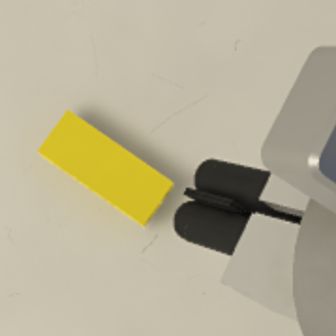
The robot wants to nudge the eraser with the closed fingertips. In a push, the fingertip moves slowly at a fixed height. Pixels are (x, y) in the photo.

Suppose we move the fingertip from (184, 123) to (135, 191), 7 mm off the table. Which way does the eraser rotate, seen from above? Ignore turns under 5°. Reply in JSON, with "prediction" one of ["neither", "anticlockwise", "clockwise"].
{"prediction": "clockwise"}

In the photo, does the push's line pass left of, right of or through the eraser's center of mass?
Right of it

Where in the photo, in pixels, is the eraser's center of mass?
(106, 168)

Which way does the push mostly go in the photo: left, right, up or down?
down
